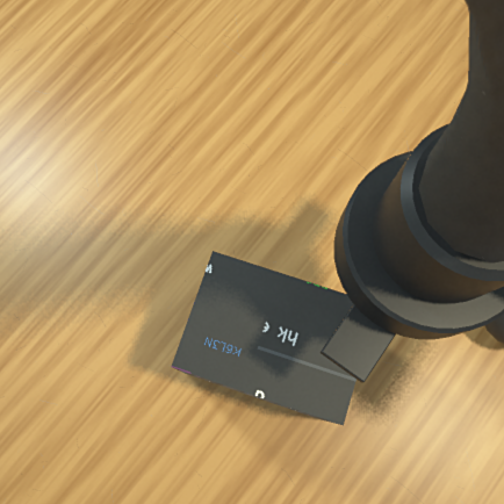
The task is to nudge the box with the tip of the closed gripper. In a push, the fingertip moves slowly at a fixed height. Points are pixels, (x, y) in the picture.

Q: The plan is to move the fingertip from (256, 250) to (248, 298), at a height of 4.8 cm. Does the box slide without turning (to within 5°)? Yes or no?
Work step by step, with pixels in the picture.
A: In the picture, it goes mostly down.
The center of mass is at (272, 342).
The push's line passes left of the center of mass.
Pushing down, left of the center of mass, turns it counterclockwise.
Answer: No
